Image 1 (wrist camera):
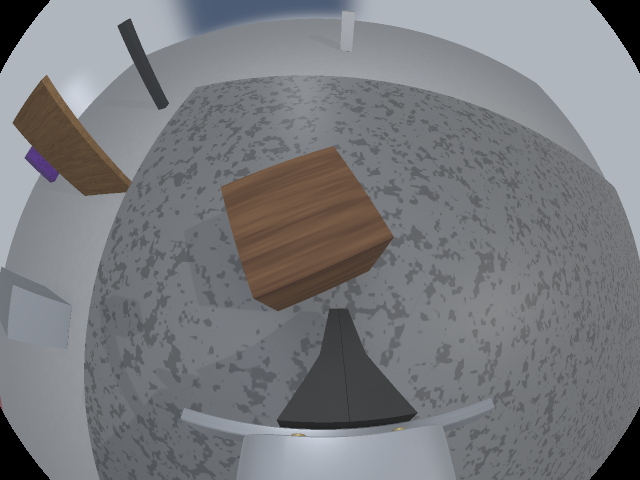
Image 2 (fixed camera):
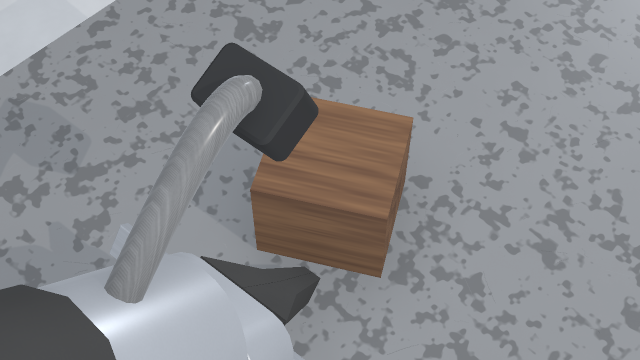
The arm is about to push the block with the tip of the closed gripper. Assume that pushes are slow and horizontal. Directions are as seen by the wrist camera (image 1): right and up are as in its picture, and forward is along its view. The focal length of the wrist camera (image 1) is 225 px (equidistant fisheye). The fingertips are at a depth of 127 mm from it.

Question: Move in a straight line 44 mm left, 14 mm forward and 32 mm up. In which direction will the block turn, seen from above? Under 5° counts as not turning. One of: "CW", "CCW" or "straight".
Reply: CW

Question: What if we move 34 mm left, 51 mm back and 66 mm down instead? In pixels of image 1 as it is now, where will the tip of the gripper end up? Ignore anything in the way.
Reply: [273, 455]
